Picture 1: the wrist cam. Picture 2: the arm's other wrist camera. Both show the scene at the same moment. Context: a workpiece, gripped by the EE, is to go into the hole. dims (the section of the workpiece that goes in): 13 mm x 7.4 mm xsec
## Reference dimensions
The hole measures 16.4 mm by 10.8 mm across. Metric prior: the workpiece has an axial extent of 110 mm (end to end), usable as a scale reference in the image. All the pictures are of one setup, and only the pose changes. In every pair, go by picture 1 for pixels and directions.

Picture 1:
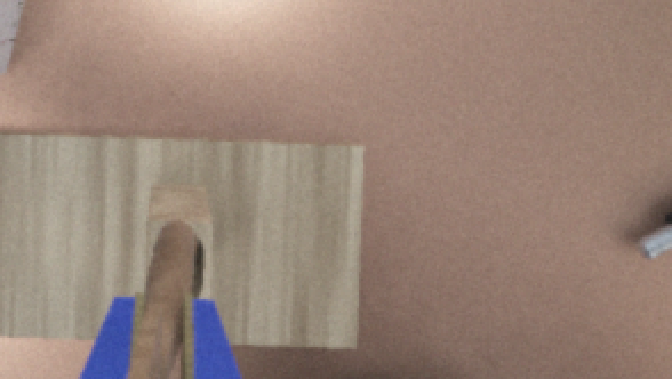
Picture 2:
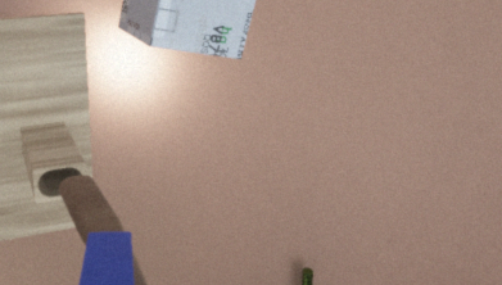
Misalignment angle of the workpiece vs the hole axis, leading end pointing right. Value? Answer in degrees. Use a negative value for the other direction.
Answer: 3
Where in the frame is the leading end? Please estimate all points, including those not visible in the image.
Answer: [177, 248]
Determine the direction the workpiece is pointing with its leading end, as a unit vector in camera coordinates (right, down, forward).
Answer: [0.05, 0.02, 1.00]

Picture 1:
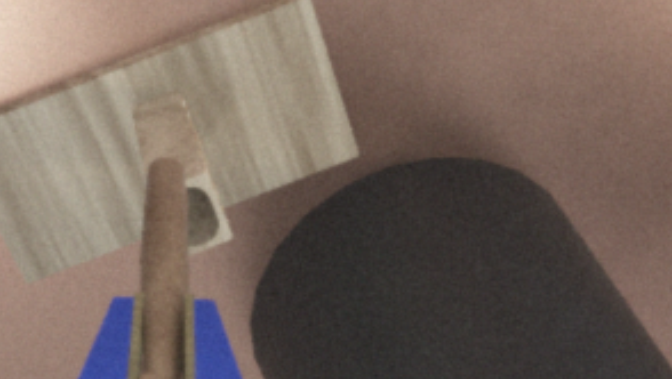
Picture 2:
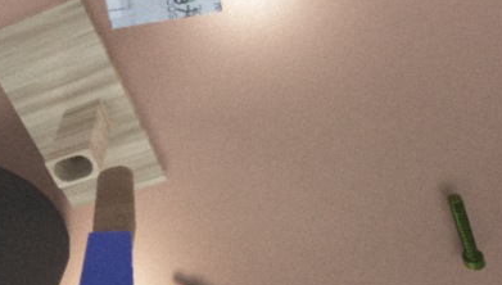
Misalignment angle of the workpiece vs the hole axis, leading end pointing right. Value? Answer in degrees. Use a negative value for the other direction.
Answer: 7
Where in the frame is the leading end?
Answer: [168, 177]
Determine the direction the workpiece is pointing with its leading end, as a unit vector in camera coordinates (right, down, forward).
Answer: [0.01, -0.30, 0.95]

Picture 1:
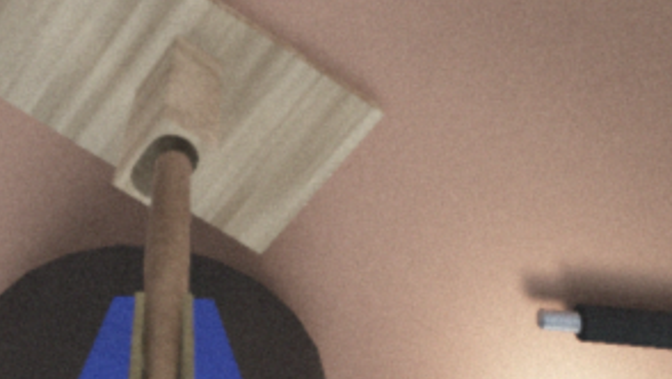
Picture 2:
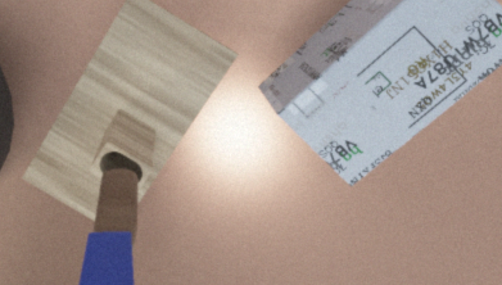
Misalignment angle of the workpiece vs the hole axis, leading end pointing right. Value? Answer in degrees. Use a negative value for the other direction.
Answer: -2
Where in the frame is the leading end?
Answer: [173, 170]
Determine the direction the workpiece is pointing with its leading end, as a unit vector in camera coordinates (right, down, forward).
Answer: [0.03, -0.33, 0.94]

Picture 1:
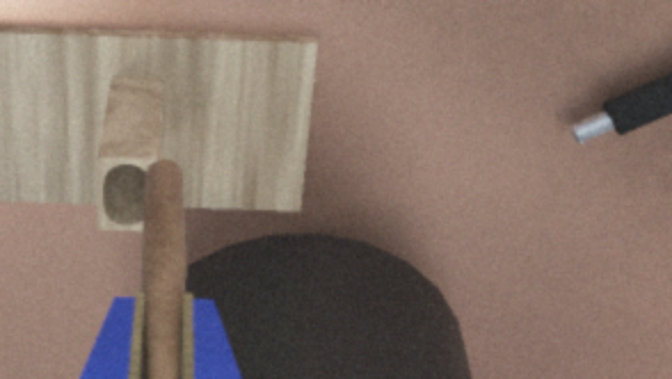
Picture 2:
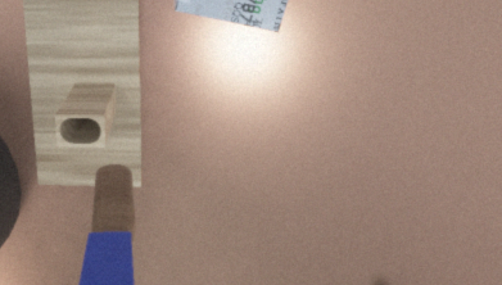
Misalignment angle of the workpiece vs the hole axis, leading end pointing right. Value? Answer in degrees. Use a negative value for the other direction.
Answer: -1
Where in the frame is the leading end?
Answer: [163, 179]
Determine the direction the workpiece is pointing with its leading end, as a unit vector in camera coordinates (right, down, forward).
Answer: [-0.01, -0.29, 0.96]

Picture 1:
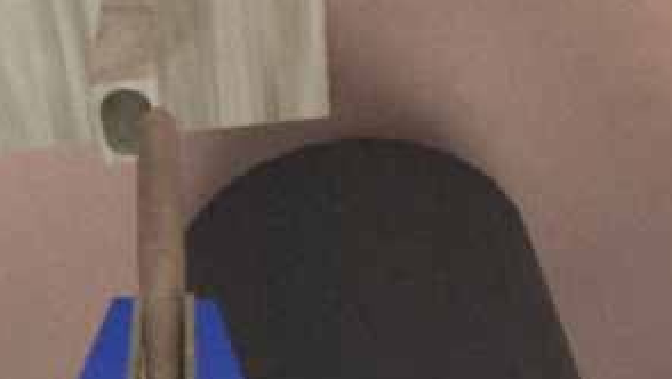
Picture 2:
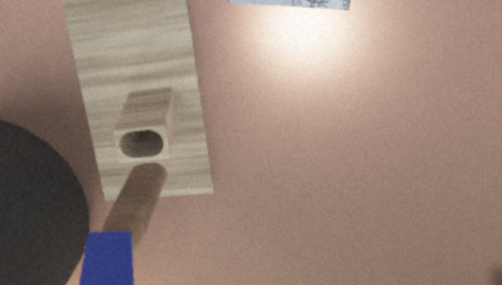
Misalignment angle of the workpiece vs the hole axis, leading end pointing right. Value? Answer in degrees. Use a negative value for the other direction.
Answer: -1
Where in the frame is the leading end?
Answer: [158, 122]
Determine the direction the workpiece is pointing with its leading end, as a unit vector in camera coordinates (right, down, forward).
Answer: [-0.03, -0.55, 0.83]
